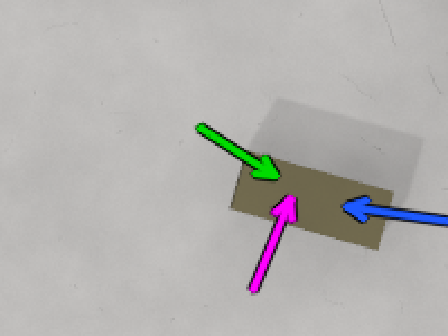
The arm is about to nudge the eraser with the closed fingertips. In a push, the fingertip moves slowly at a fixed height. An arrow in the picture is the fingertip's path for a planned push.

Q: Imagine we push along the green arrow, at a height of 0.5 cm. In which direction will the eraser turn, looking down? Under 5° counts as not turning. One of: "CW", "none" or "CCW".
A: none
